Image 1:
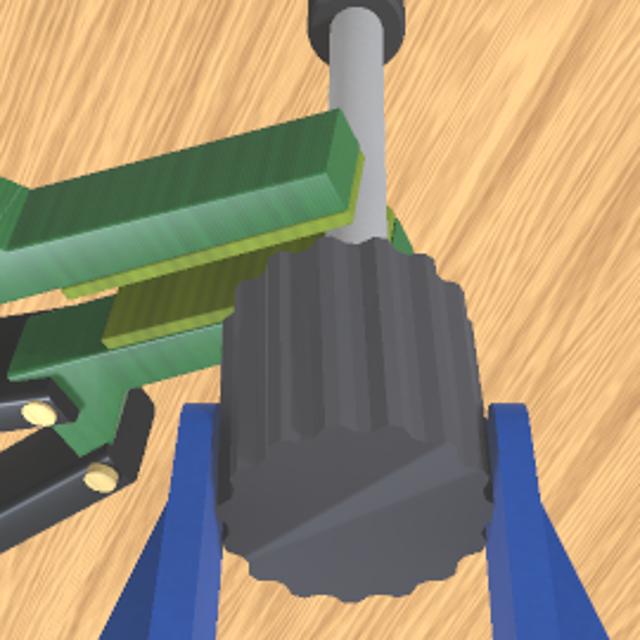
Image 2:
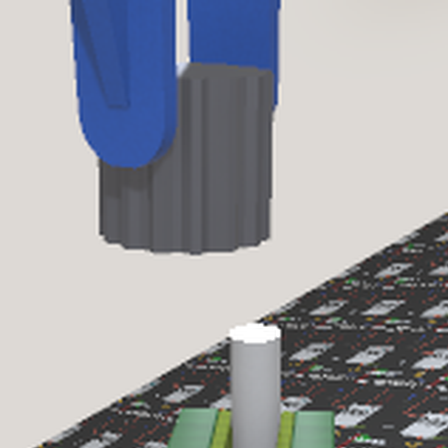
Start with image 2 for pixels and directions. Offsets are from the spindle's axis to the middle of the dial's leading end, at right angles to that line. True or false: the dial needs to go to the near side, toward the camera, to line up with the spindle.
True
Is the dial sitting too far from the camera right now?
Yes
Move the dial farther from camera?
No
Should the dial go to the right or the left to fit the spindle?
It should go to the right.
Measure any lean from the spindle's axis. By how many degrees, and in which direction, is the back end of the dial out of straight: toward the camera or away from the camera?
2°, away from the camera
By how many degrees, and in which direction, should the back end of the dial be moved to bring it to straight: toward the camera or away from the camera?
2°, toward the camera
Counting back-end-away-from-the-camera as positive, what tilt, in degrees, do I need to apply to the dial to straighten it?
-2 degrees
